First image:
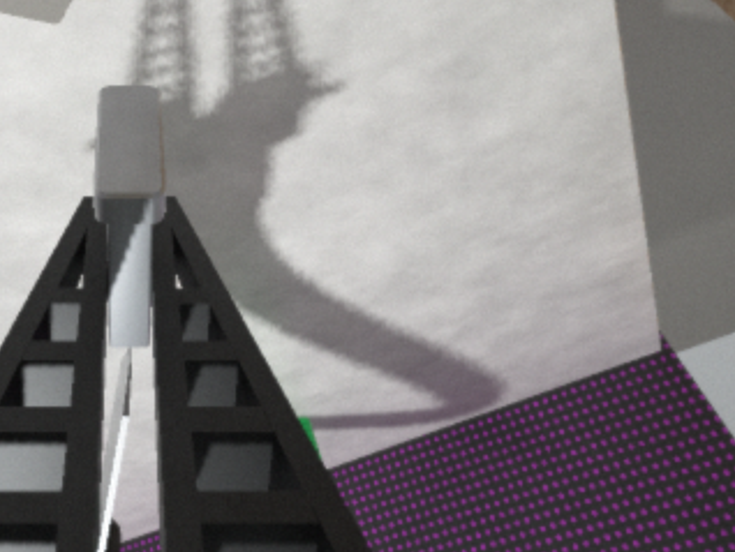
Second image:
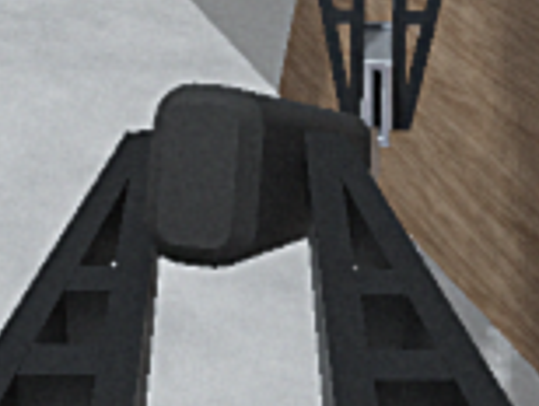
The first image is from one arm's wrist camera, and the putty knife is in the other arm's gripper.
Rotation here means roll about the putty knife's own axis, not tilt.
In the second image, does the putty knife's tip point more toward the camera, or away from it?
Away

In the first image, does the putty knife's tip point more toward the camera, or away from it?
Toward

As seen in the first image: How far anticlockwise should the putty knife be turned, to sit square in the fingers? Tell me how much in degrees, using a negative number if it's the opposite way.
-4

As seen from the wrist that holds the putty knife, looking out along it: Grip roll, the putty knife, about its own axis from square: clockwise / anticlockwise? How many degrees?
Clockwise, 4°

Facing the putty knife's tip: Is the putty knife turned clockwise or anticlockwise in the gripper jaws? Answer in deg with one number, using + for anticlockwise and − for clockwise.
4

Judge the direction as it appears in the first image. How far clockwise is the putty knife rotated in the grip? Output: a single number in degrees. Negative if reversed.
-4
